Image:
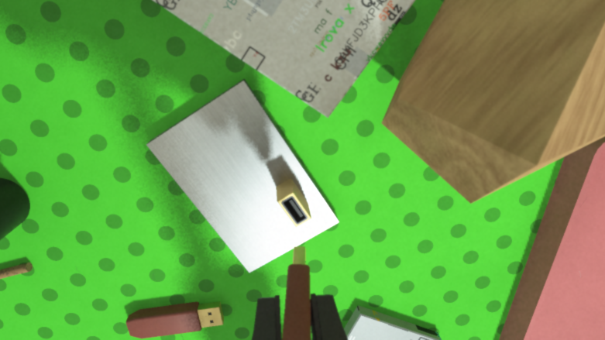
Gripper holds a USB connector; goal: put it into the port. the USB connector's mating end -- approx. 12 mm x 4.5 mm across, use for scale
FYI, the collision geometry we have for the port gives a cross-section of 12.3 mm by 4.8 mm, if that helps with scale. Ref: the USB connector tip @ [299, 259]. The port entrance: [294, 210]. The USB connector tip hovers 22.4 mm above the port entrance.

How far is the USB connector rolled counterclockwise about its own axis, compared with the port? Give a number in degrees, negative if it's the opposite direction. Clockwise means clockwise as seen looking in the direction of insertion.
-31
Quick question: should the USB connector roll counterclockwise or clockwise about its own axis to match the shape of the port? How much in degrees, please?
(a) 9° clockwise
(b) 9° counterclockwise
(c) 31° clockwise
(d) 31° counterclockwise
d
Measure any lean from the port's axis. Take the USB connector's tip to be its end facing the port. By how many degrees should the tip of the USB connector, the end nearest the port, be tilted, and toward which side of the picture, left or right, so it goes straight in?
6° to the left
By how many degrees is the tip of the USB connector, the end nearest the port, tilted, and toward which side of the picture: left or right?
6° to the right
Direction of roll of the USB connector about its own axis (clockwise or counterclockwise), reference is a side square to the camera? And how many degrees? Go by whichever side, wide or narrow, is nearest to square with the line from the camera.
Counterclockwise, 2°
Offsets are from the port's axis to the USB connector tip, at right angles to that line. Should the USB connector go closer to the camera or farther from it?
Closer
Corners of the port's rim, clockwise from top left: [282, 202], [291, 197], [306, 218], [297, 223]
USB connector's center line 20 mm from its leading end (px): [298, 296]
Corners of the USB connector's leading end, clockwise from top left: [293, 245], [305, 246], [305, 272], [294, 272]
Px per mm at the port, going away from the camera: 2.0
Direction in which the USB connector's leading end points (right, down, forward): [0.08, -0.28, 0.96]
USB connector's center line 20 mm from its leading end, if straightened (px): [305, 297]
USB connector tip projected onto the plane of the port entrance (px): [295, 227]
